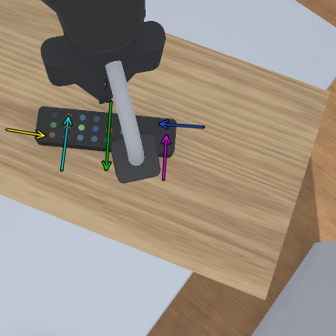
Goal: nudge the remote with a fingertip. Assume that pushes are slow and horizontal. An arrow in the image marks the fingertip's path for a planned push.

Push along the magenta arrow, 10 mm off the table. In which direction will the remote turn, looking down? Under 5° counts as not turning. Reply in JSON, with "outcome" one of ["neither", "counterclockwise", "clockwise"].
{"outcome": "counterclockwise"}
